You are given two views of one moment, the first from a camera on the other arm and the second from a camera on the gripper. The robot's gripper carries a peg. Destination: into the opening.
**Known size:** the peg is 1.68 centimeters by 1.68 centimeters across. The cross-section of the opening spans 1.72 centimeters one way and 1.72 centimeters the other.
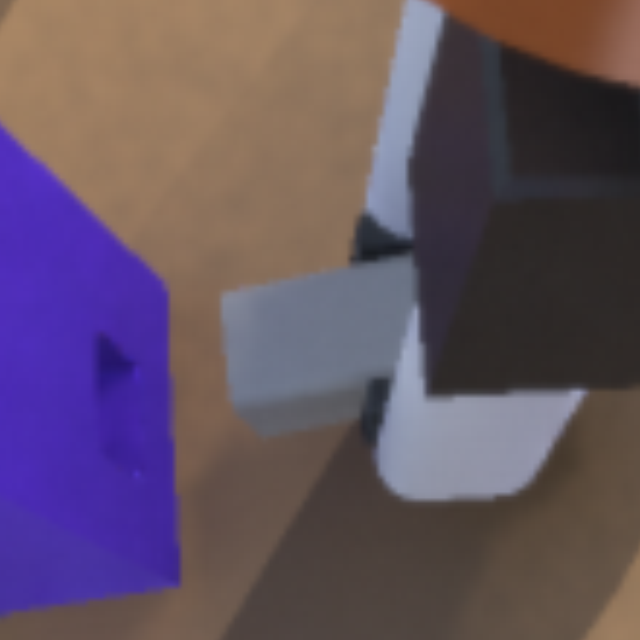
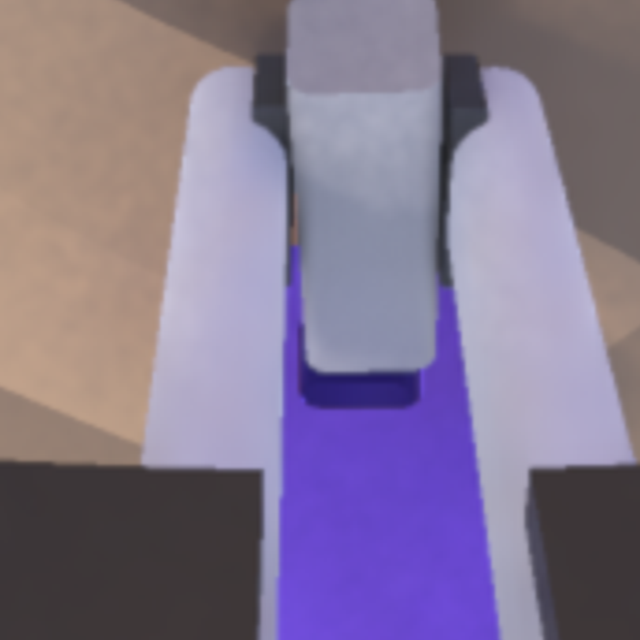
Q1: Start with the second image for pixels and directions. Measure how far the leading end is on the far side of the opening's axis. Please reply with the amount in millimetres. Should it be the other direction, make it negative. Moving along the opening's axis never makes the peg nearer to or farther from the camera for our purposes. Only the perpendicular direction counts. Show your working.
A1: The second image: leading end at (370, 320), opening at (360, 357)
The first image: leading end at (243, 366), opening at (120, 406)
Let g be the gap along the axis, d the offset away from the second image's camera, and s the offset to the right in the second image
s ≈ 1.0 mm
In the second image it looks 5.1 mm out along the axis: 0.57 g + 0.82 d = 5.1
In the first image it looks 17.1 mm out along the axis: 0.94 g + 0.32 d - 0.14 s = 17.1
Solving: g = 21.3 mm, d = -8.6 mm
=> -8.6

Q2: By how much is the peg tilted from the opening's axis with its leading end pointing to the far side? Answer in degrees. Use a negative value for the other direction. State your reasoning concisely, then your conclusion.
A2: Leading end at (370, 320)
50 mm back along its center line: (363, 48)
If it were straight, that would be at (385, 55)
The difference has a component of 6.2 px to the far side
At about 6.27 px/mm, that's 6.2 / 6.27 = 1.0 mm
Its rear end leans asin(1.0 / 50) = 1° that way, so its leading end points to the near side
=> -1
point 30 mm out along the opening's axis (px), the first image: (323, 372)
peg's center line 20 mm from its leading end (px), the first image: (388, 336)
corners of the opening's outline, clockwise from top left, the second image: (301, 310), (417, 310), (422, 406), (301, 406)
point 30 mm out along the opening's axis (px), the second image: (367, 229)
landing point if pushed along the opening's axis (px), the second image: (364, 407)
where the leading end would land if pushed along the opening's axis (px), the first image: (96, 392)
